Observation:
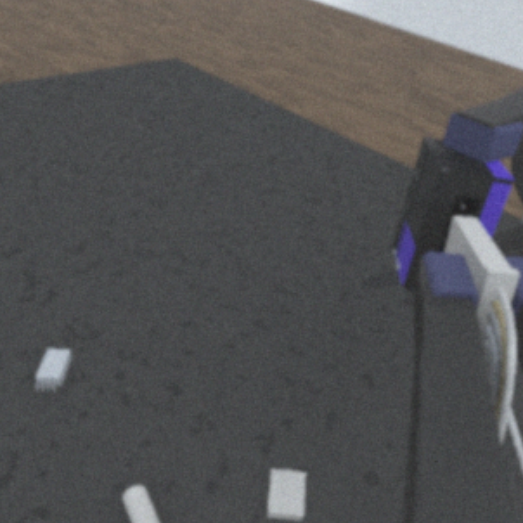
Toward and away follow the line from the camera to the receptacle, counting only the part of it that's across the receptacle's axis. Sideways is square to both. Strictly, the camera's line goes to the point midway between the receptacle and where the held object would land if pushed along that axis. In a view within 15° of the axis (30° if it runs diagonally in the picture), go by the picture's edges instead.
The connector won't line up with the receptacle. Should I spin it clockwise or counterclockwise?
Spin it 4° clockwise.
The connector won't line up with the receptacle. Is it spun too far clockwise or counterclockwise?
It's spun 4° too far counterclockwise.
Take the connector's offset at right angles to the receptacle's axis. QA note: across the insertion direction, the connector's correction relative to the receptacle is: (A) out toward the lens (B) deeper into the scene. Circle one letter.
A
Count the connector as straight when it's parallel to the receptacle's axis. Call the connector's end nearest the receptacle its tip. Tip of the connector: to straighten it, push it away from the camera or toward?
Toward
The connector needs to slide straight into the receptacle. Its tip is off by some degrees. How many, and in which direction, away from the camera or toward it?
3 degrees, away from the camera.
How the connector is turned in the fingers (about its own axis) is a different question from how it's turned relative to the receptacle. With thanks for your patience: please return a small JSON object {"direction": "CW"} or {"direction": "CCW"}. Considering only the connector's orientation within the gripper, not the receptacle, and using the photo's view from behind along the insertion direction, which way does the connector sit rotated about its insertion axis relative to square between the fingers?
{"direction": "CW"}
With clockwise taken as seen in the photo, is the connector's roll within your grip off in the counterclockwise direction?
No
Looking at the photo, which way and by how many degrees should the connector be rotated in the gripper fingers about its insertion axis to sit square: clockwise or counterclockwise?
counterclockwise, 2°
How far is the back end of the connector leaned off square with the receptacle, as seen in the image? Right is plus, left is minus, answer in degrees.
2°
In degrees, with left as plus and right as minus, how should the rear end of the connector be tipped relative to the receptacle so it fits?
+2°
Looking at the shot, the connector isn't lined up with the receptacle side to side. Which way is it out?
Left
